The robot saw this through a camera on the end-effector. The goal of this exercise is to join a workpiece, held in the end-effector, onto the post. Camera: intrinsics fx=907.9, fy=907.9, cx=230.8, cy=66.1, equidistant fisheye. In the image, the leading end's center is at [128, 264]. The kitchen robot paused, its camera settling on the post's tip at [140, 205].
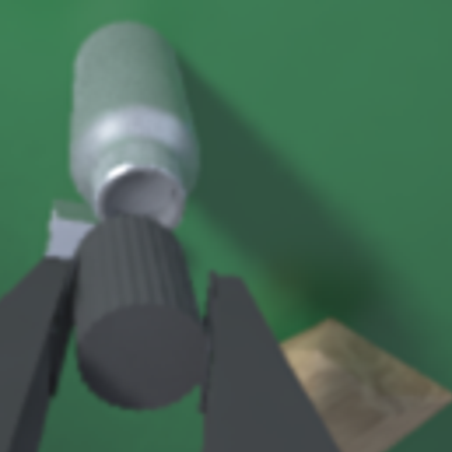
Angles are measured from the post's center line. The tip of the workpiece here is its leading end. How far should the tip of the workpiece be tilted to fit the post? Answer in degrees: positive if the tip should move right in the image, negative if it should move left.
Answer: +2°
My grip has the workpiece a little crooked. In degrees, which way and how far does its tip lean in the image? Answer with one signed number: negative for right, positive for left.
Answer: 2°
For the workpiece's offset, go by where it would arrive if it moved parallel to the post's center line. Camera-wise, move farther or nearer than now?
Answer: Nearer
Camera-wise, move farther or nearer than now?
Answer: Nearer
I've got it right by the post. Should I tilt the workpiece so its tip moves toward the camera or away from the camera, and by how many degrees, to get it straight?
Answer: Tip toward the camera, 2°
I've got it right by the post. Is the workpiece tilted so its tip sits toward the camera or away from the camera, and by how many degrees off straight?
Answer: Tip away from the camera, 2°
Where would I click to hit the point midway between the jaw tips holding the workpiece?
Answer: [141, 293]
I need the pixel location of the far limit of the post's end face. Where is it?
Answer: [143, 244]
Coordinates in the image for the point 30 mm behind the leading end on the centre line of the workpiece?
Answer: [142, 355]
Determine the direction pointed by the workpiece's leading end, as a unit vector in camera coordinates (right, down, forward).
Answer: [-0.17, -0.29, 0.94]
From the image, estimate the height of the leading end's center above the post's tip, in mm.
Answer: 4.2 mm
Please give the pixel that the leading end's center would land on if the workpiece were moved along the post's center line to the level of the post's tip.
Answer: [127, 252]
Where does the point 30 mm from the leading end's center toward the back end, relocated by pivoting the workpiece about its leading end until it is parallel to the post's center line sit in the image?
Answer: [137, 361]
